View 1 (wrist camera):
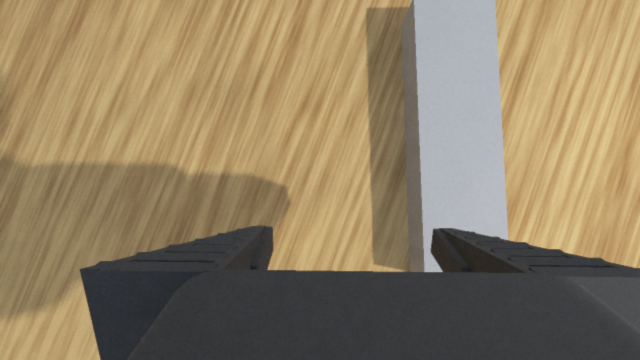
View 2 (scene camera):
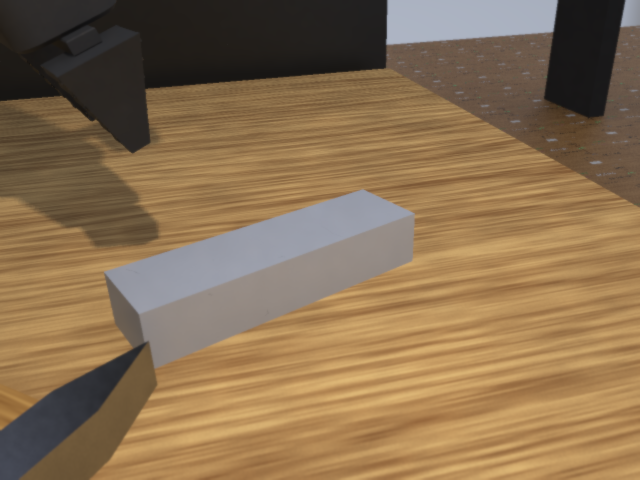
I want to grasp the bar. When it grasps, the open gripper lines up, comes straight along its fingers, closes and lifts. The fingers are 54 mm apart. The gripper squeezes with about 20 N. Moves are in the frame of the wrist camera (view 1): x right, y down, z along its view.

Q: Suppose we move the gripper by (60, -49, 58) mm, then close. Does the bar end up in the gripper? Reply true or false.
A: true
